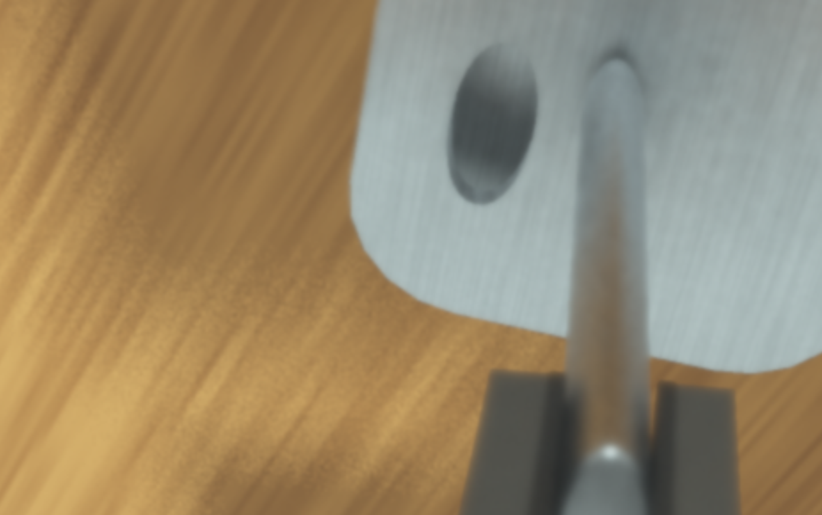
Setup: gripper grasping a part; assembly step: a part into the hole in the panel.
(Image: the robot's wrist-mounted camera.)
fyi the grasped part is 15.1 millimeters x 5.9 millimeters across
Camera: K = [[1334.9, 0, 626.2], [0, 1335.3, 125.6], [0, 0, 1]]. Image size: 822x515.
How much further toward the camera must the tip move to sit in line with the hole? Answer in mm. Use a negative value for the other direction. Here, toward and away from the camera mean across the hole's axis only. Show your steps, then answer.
Tip at x=611, y=130, hole at x=491, y=126
Gap along the axis ≈ 0.7 mm
Pushed straight in, it lands at x=612, y=126
Its miss has a component of 24.0 px toward the camera
Scale that way ≈ 9.59 px/mm
Offset = 24.0 / 9.59 = 2.5 mm
Final answer: -2.5
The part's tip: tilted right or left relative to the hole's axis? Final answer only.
left
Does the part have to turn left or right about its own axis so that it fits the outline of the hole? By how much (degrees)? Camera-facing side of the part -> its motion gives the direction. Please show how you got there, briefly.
Across its tip, its midline runs from x=580, y=128 to x=643, y=132
Matched to the hole, that would run from x=581, y=123 to x=642, y=136
So it's rolled about 9° left
Final answer: 9° right
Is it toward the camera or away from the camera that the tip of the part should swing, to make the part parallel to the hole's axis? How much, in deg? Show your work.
Tip at x=611, y=130
30 mm back along its center line: x=607, y=341
If it were straight, that would be at x=590, y=314
The difference has a component of 23.8 px away from the camera
At about 11.44 px/mm, that's 23.8 / 11.44 = 2.1 mm
Its back end leans asin(2.1 / 30) = 4° that way, so its tip points toward the camera
Final answer: 4° away
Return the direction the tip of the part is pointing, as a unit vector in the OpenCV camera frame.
[0.00, -0.51, 0.86]
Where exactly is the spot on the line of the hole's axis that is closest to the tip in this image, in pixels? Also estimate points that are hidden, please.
x=490, y=129
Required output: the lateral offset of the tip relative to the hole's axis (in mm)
11.3
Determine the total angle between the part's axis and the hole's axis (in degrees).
5
